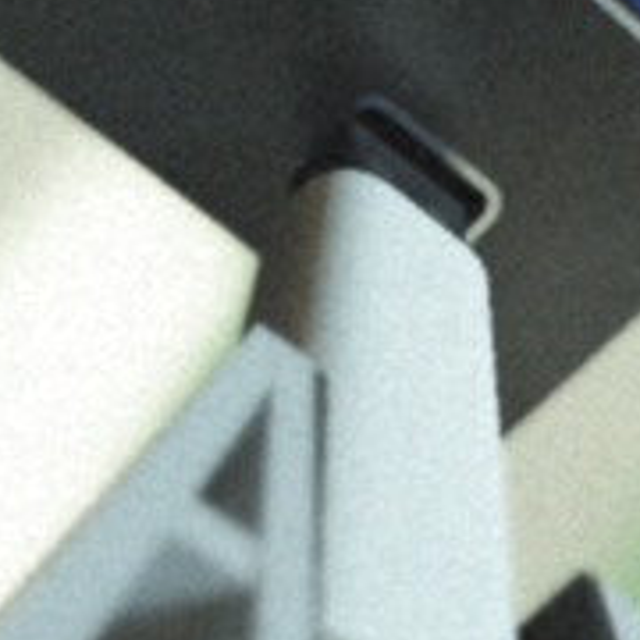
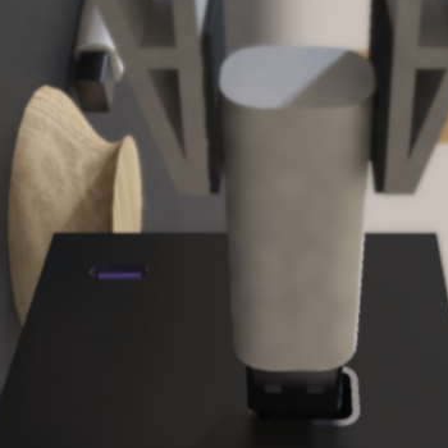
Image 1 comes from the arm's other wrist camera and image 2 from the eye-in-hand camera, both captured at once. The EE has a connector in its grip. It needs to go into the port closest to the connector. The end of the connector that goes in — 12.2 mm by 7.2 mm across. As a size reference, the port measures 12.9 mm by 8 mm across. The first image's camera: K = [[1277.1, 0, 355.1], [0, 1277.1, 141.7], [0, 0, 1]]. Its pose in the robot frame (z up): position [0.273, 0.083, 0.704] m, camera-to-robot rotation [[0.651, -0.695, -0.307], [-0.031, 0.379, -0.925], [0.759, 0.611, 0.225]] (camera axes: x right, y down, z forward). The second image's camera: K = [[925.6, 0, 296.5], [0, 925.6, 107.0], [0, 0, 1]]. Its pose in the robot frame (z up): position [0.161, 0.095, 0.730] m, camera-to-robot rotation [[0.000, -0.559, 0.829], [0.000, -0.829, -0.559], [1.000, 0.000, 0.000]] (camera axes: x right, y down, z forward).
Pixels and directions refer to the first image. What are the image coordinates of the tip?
(379, 196)
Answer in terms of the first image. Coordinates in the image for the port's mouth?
(400, 186)
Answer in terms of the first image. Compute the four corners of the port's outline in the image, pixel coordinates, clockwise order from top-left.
(371, 98), (496, 201), (428, 270), (303, 171)
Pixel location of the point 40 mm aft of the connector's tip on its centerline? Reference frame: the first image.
(350, 577)
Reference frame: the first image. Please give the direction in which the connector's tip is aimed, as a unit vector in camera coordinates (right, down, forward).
[0.05, -0.41, 0.91]
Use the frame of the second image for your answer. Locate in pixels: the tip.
(294, 389)
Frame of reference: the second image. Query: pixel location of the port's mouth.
(304, 395)
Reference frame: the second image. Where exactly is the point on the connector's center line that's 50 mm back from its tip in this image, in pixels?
(297, 78)
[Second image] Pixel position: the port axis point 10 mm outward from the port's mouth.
(304, 344)
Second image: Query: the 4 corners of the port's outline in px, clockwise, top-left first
(257, 371), (350, 371), (353, 420), (255, 420)
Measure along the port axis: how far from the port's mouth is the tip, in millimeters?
2 mm
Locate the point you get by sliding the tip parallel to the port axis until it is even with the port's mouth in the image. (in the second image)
(294, 400)
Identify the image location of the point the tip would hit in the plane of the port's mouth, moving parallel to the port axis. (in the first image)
(379, 183)
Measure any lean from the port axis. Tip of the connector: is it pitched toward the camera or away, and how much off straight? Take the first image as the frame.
Toward, 2°
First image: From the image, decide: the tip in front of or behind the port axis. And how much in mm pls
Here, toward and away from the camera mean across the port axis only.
0 mm
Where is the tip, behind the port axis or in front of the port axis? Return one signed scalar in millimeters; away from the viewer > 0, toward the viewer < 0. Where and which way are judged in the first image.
0
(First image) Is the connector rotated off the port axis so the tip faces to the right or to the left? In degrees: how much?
right, 1 degree
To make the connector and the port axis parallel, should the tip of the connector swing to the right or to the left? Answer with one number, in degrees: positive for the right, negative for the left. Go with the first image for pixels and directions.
-1
